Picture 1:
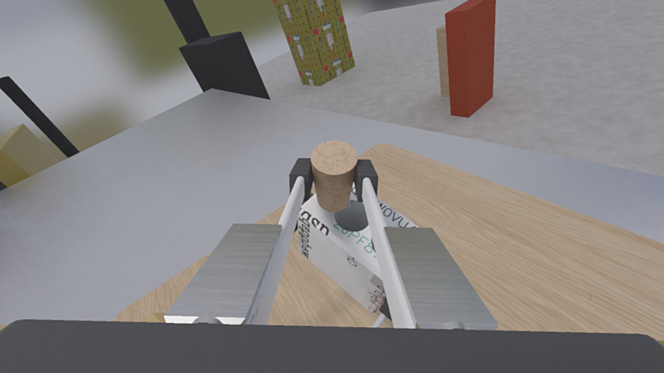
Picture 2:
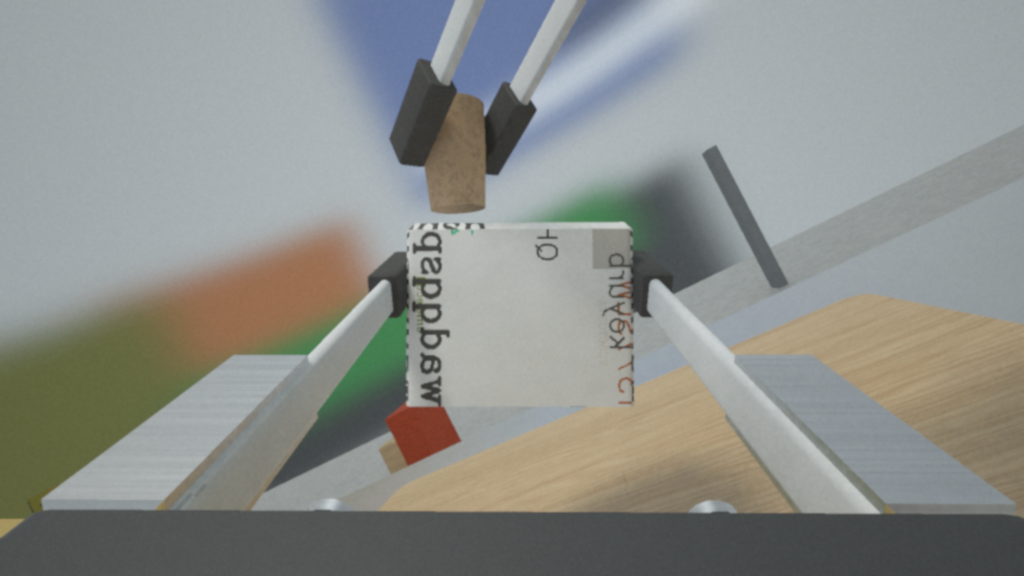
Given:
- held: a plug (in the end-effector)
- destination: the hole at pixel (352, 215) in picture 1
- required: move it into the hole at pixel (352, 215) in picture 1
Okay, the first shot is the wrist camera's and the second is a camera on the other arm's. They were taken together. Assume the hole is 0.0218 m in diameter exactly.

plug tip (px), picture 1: (333, 198)
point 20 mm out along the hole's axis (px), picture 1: (357, 195)
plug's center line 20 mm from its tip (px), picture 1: (333, 176)
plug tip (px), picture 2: (458, 209)
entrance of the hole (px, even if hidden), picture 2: (497, 231)
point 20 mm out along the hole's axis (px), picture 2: (497, 173)
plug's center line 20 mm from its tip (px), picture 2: (454, 150)
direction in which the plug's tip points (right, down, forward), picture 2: [0.07, 1.00, 0.00]
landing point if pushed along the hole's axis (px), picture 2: (458, 230)
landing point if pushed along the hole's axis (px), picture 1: (332, 205)
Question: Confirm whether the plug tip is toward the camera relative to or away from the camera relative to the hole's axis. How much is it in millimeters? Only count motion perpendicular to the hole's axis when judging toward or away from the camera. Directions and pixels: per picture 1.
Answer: 3.7 mm away
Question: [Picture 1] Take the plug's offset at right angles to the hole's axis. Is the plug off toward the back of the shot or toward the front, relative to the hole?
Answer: Toward the back
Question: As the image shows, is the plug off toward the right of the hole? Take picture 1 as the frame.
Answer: No
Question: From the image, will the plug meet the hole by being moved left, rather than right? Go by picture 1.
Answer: No
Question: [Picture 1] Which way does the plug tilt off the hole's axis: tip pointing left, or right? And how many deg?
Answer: 4° right
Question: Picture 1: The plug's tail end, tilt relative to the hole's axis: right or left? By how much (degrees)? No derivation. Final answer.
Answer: 4° left
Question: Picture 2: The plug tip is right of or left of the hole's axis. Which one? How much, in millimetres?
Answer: 13.3 mm left
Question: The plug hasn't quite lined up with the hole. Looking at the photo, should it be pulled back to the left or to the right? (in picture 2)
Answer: It should be pulled back to the right.
